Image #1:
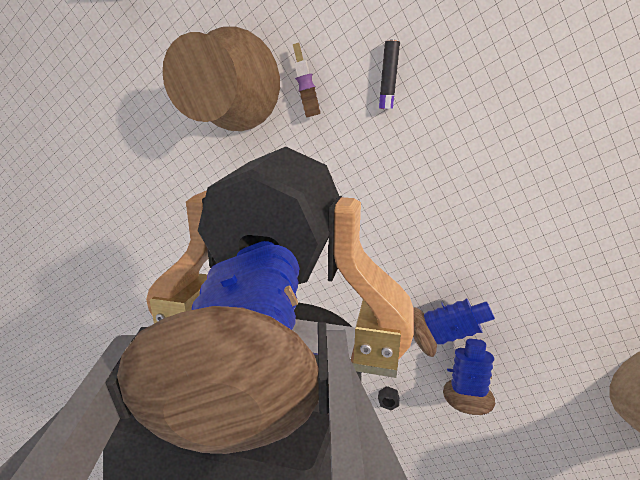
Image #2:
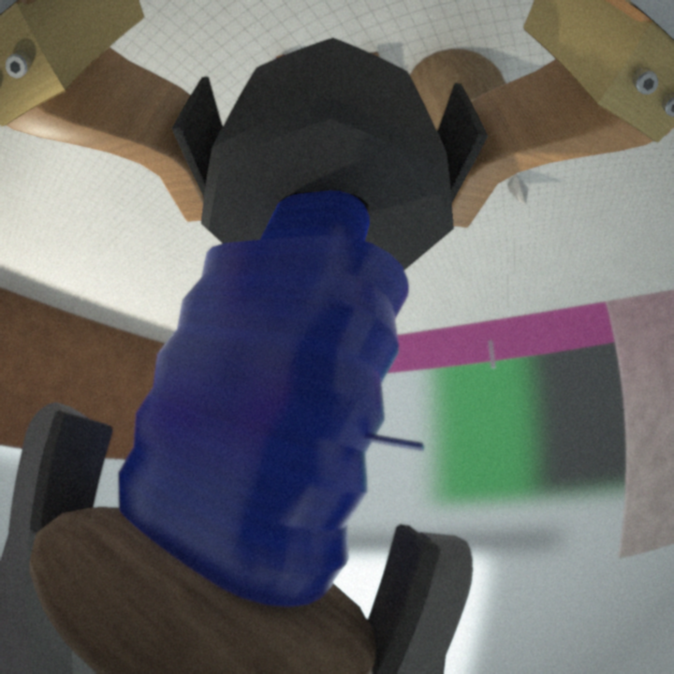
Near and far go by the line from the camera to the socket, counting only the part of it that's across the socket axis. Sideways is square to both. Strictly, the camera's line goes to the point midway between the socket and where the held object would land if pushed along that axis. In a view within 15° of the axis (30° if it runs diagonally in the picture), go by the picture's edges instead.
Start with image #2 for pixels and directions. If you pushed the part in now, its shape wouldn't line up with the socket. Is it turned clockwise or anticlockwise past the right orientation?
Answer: It's turned anticlockwise past it.

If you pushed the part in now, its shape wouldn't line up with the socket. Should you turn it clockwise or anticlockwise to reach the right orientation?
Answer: Turn it clockwise.

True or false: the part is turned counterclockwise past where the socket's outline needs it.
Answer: True

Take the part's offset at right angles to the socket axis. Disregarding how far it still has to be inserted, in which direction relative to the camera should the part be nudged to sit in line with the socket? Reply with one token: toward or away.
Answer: away

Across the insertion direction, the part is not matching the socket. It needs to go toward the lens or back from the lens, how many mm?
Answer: Back from the lens, 1.9 mm.

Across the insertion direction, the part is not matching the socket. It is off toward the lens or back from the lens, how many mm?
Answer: Toward the lens, 1.9 mm.

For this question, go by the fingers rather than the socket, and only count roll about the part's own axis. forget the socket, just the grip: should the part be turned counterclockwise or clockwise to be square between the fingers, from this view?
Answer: clockwise

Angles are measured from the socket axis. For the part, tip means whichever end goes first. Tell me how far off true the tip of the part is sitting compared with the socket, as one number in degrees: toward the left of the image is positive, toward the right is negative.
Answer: -14.1°

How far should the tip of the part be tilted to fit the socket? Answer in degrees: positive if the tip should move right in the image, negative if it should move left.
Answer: -14.1°
